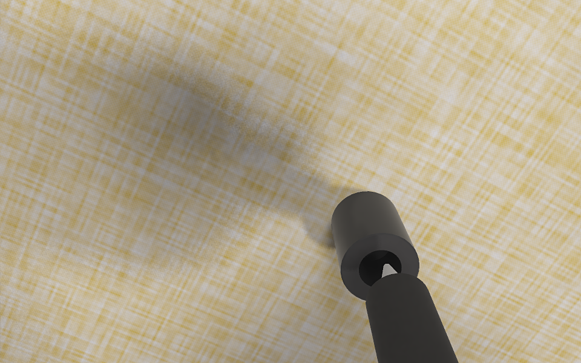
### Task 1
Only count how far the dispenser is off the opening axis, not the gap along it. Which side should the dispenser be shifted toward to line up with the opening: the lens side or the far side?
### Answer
the far side
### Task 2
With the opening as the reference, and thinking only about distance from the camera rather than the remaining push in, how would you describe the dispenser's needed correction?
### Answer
Further from the camera
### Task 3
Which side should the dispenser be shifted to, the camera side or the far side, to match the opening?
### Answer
The far side, 5.8 mm.
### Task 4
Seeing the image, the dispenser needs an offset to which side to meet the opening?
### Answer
The left
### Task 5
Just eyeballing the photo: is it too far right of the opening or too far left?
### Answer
It's too far right.
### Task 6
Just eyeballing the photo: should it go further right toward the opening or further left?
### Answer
It should go further left.
